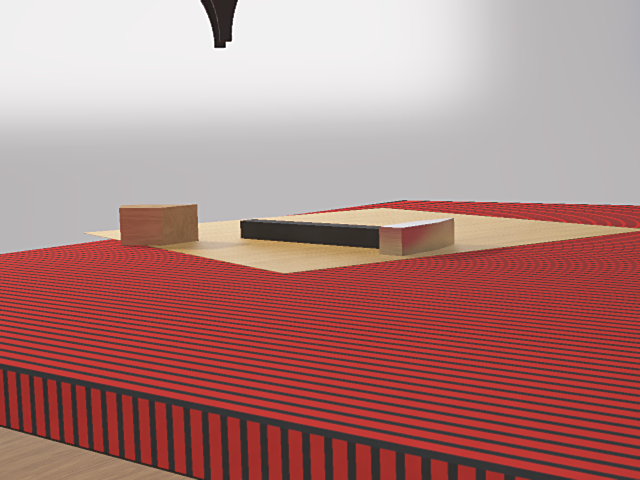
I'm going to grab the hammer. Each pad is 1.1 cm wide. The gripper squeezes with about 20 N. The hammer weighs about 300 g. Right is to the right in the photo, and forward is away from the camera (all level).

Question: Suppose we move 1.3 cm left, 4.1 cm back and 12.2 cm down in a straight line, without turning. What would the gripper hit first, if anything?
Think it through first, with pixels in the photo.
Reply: Path of the gripper's tip: (222, 45) to (209, 181)
Height above the table: 17.9 cm to 5.7 cm
Nothing is in the way.
Answer: Nothing
